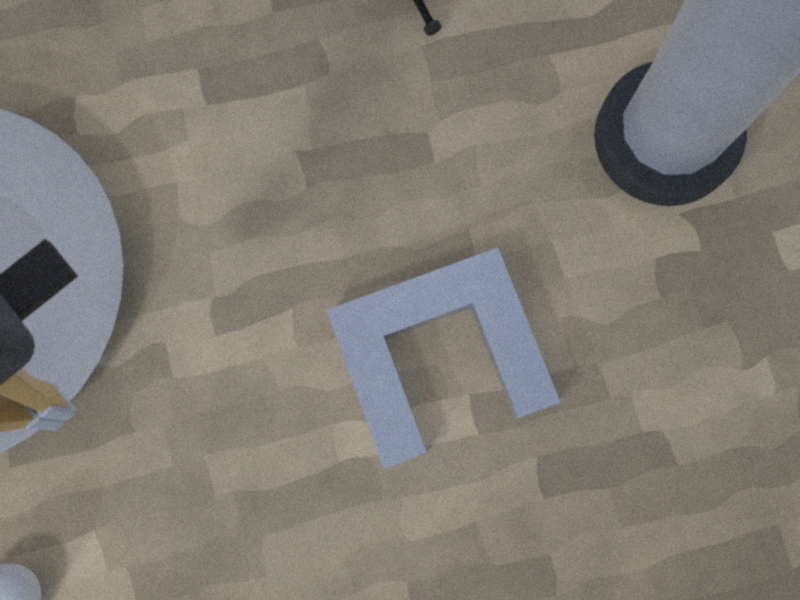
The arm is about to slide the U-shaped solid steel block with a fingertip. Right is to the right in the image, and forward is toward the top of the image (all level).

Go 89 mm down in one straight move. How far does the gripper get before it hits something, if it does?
All the way
